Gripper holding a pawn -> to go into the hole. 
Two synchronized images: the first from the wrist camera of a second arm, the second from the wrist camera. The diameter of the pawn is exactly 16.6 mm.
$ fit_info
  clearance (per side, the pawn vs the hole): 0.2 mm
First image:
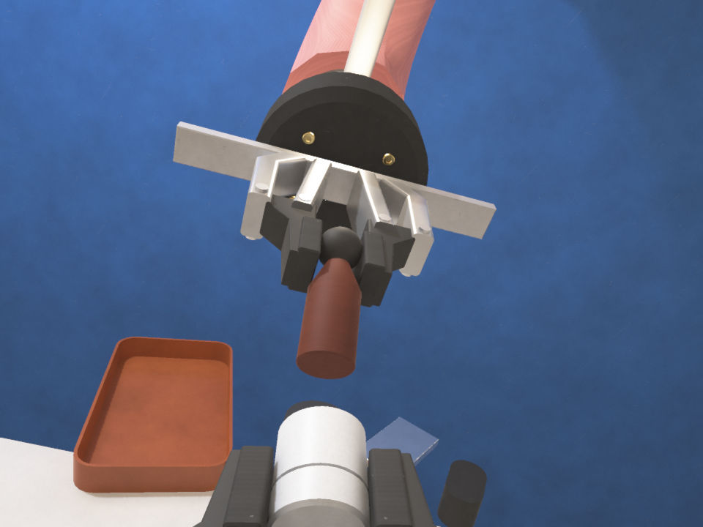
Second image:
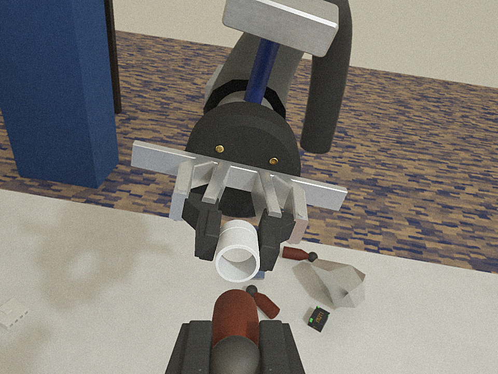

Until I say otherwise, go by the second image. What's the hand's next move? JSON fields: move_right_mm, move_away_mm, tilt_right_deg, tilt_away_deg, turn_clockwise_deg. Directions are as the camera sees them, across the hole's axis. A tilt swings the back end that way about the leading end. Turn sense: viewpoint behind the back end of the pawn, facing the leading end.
{"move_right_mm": 0.8, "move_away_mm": -2.5, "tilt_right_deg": 0, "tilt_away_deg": 22, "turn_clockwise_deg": 0}
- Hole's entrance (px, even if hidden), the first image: (321, 436)
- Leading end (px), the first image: (325, 366)
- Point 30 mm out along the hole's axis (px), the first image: (325, 350)
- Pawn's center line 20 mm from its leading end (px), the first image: (332, 306)
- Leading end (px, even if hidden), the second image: (235, 310)
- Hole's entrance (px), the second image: (237, 264)
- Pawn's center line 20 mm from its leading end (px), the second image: (235, 331)
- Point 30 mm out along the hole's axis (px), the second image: (237, 311)
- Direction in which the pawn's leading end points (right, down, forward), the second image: [-0.04, -0.03, 1.00]
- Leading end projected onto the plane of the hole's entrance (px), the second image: (235, 269)
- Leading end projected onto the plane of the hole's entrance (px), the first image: (322, 443)
